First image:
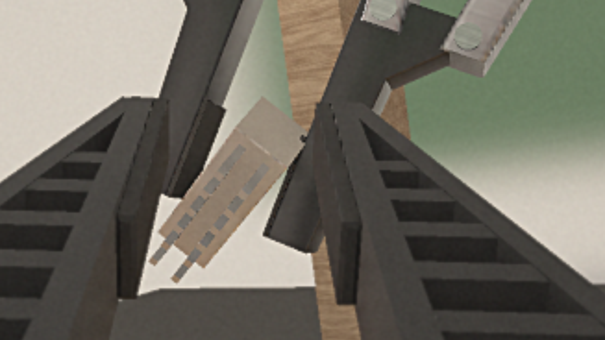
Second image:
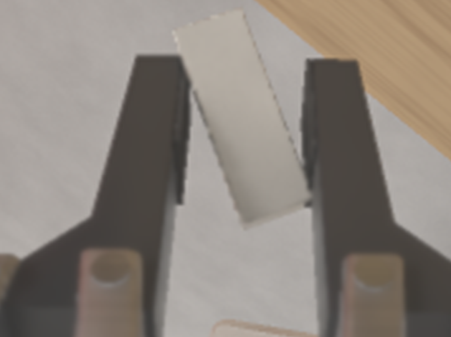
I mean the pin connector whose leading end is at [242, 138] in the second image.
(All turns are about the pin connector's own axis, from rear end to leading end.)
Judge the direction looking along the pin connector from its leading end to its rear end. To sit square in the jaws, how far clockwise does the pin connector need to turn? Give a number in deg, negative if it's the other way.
-21

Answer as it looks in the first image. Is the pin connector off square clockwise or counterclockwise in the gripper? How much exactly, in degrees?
clockwise, 21°

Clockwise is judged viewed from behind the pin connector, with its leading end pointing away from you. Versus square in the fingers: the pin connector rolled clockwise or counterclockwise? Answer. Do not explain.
counterclockwise
